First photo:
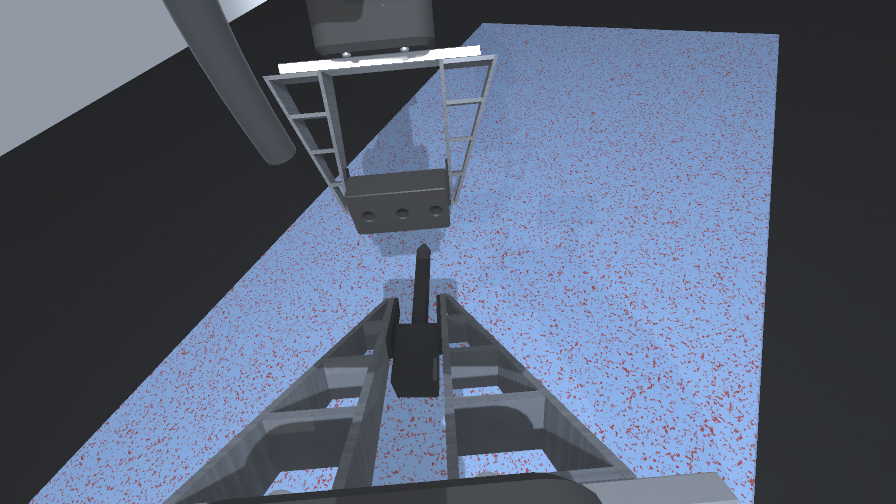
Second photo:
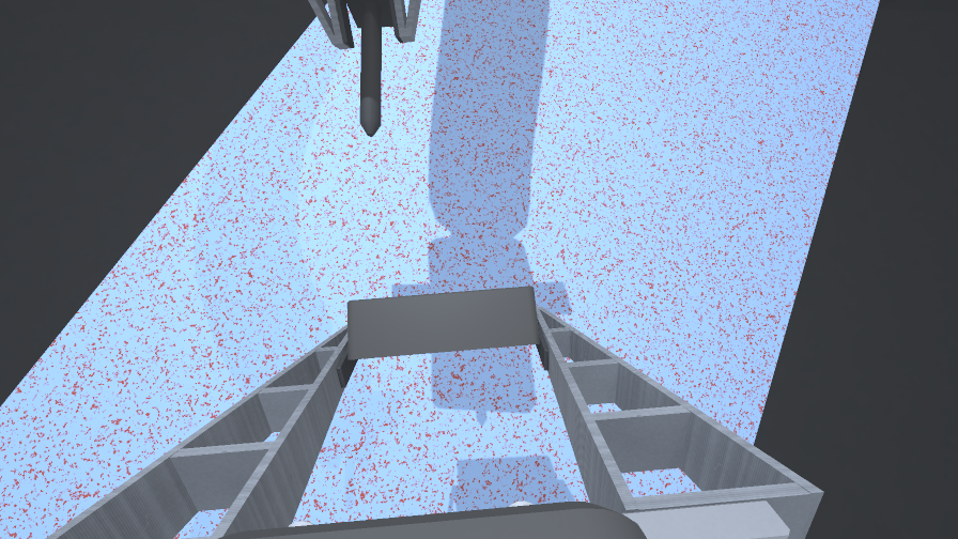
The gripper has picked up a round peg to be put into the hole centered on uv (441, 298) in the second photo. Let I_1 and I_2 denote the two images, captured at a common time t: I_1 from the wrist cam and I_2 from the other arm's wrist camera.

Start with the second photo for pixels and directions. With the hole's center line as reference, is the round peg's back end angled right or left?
right
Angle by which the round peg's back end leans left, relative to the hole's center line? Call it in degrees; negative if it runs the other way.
-2
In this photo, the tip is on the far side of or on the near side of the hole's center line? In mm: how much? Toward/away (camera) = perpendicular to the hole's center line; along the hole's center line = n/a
near side, 28.7 mm
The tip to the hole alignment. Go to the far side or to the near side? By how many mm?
far side, 28.7 mm
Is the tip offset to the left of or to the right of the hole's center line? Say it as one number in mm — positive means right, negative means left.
-24.0
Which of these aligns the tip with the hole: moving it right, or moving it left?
right
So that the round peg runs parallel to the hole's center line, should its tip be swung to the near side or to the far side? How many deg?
near side, 2°
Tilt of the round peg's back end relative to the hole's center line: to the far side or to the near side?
near side
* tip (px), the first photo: x=424, y=244
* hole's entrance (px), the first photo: x=402, y=213
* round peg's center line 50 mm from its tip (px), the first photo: x=419, y=331
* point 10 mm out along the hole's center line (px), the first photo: x=401, y=224
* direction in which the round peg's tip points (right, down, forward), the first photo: [0.00, -0.76, 0.65]
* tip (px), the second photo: x=370, y=135
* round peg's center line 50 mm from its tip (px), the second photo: x=371, y=10
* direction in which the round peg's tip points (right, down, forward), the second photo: [0.03, 0.99, -0.14]
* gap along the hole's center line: 57.2 mm
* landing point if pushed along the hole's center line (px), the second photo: x=375, y=293
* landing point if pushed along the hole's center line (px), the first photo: x=423, y=175
